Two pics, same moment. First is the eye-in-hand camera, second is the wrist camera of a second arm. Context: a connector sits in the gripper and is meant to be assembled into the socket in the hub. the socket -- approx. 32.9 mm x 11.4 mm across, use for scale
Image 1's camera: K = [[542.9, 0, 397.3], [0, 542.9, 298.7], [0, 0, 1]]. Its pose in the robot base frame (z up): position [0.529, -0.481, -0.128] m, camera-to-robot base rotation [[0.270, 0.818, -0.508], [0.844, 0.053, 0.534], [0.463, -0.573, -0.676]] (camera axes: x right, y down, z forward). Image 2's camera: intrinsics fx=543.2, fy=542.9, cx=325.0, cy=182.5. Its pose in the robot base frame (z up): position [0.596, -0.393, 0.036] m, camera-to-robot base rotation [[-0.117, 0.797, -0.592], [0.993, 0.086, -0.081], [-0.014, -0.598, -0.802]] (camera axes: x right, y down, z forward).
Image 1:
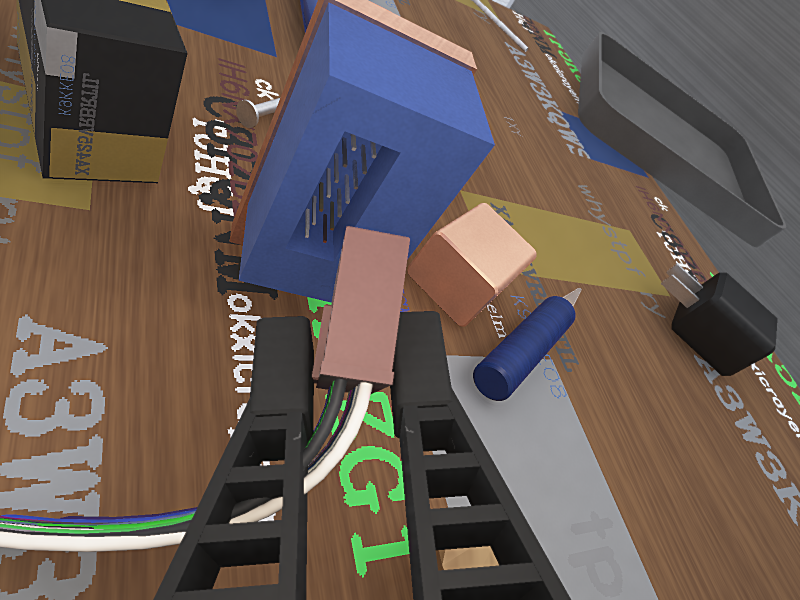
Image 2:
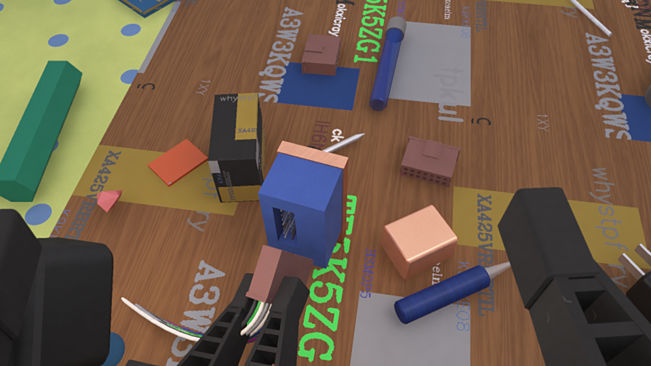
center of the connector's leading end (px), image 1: [368, 259]

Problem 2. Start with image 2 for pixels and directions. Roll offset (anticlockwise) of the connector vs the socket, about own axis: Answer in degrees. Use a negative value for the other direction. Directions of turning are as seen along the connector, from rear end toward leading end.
18

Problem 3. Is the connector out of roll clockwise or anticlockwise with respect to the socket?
anticlockwise

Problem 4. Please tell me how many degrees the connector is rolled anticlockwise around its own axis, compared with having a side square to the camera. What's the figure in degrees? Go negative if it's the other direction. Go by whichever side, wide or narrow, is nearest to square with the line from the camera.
31
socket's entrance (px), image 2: [285, 228]
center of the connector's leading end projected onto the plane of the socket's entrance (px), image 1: [365, 217]
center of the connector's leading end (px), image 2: [289, 252]
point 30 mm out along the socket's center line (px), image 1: [341, 324]

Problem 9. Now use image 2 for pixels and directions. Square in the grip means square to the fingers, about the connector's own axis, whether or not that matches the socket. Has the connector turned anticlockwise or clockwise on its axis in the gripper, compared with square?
clockwise
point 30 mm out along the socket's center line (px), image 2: [262, 279]
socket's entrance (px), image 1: [338, 204]

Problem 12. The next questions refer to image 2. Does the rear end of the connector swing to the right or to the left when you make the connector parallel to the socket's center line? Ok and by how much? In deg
left, 7°

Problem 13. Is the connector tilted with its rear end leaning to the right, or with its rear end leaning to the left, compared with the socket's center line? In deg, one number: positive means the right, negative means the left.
7

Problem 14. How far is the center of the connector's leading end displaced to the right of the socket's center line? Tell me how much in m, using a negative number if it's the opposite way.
0.0067
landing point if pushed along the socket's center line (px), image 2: [298, 233]
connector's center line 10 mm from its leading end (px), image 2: [283, 272]

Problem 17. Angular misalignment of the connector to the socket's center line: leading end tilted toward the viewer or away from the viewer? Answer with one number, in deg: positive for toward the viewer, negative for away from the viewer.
26

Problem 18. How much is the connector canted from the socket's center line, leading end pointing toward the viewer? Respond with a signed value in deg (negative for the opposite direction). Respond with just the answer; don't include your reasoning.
26
